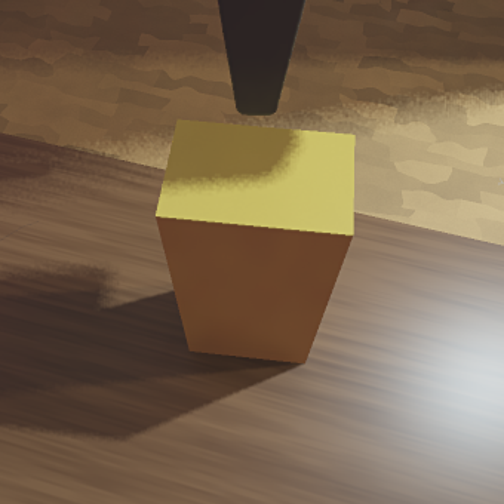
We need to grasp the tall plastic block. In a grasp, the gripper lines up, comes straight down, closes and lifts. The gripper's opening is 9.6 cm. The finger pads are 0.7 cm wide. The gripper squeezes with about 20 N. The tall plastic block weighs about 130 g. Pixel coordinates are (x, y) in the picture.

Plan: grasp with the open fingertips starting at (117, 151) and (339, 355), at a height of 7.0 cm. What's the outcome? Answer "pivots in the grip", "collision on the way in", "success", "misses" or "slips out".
slips out
